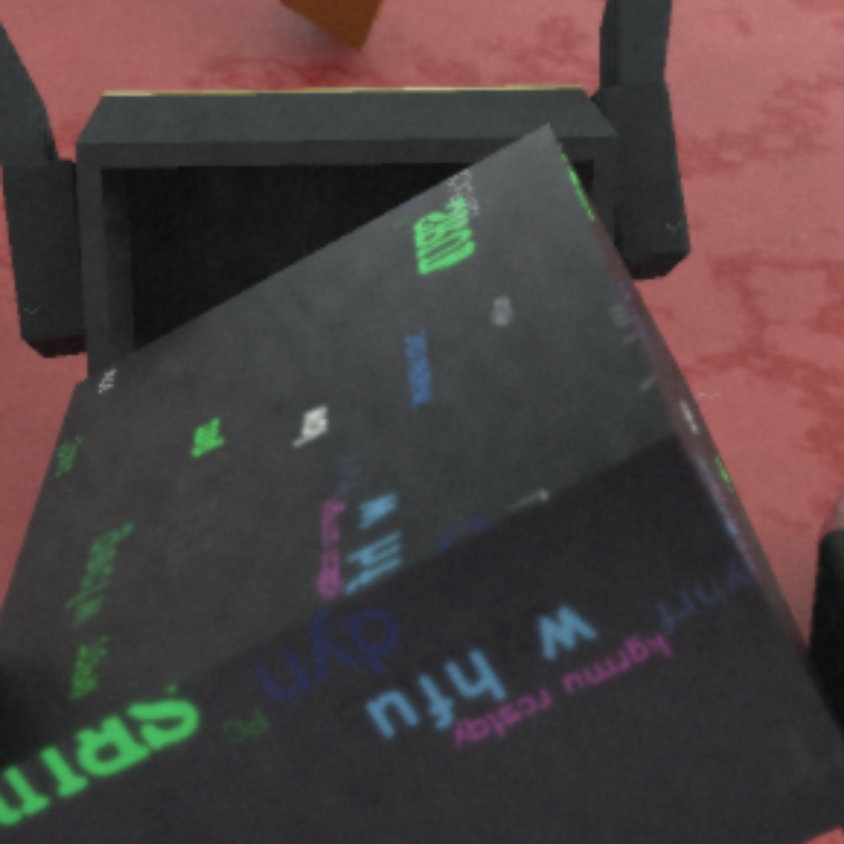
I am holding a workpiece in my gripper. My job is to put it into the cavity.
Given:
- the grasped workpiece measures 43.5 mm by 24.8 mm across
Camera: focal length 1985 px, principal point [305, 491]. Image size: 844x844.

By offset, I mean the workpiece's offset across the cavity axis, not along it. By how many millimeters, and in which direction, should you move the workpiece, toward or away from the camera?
0.8 mm toward the camera
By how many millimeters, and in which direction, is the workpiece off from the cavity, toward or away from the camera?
0.8 mm away from the camera
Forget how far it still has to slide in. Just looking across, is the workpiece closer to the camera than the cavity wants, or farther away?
farther away
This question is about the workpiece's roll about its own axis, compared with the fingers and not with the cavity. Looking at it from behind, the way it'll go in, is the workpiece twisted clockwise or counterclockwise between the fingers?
counterclockwise
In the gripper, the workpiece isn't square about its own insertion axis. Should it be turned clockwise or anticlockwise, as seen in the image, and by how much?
clockwise, 29°
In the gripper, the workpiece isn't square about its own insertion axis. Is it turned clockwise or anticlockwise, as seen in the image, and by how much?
anticlockwise, 29°
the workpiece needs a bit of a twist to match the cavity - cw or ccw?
cw
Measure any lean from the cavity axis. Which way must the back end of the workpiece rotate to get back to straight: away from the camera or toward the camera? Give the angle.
Toward the camera, 3°
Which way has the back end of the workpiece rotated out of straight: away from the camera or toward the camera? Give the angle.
Away from the camera, 3°
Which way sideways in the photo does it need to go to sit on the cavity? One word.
left
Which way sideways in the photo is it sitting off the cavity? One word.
right
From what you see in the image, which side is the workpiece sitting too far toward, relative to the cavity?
The right
